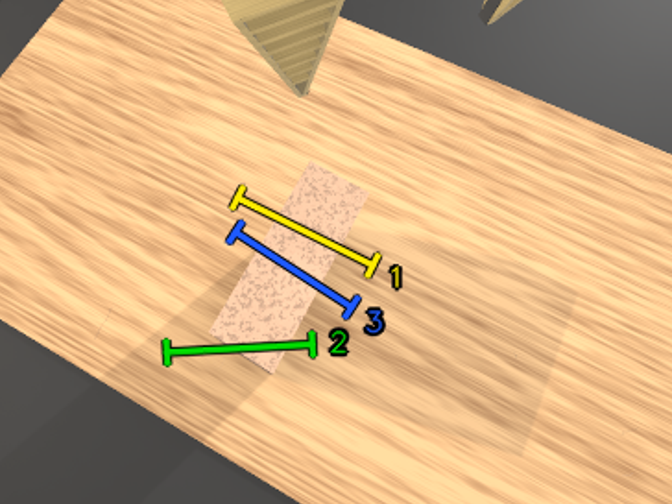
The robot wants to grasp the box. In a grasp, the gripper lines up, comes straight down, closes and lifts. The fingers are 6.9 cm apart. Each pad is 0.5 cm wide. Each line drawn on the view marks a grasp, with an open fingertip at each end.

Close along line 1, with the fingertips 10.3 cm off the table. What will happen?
The fingers miss it, and close on air.
